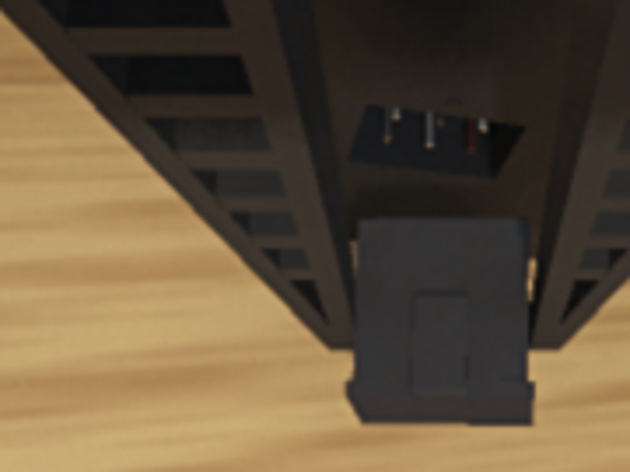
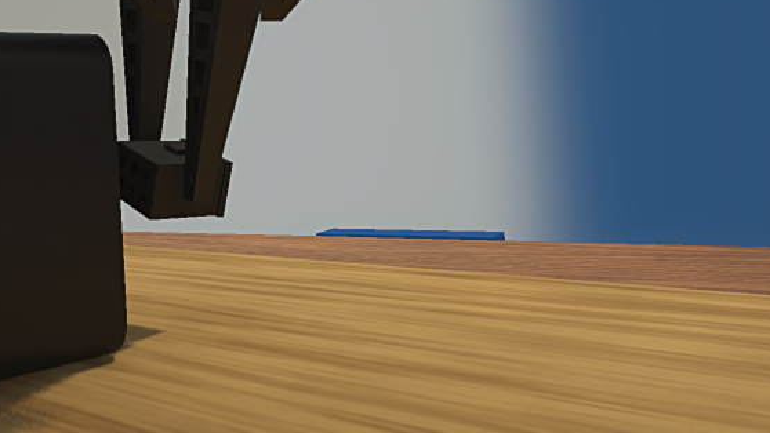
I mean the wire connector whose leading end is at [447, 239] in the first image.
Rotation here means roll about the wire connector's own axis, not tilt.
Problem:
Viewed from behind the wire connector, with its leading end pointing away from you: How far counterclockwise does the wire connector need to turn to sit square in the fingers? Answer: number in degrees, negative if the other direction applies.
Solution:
-3.5
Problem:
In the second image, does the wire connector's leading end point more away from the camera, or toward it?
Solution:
Toward
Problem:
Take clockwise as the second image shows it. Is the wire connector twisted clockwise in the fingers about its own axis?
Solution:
Yes
